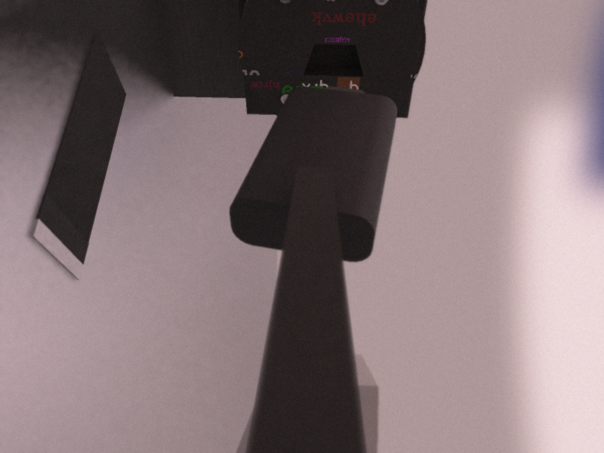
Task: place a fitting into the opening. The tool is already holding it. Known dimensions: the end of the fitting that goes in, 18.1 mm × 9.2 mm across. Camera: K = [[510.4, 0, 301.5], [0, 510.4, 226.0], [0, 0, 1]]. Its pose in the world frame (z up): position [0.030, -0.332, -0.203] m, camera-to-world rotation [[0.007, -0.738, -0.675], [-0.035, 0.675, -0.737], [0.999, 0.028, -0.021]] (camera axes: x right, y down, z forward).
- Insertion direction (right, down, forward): [0.03, -0.67, 0.74]
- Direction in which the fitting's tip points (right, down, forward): [0.22, -0.66, 0.72]
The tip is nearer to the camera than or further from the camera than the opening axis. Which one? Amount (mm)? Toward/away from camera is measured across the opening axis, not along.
Nearer, 1.6 mm
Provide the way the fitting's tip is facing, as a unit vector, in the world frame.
[0.00, -0.98, 0.19]
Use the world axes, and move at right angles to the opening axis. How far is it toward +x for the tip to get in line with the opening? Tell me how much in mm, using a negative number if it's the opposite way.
-1.9
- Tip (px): (345,98)
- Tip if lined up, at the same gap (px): (335,104)
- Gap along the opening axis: 28.7 mm
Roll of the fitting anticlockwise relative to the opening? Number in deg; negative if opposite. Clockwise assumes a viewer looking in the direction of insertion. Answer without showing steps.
0
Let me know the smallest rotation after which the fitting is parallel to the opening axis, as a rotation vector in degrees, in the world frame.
[11, 0, 0]
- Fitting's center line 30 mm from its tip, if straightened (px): (349,160)
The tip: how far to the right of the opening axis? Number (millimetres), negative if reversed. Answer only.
3.0
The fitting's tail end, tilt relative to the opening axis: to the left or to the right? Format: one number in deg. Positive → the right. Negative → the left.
-11
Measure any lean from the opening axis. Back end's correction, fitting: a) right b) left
a
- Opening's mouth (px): (334,60)
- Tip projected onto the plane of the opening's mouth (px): (343,55)
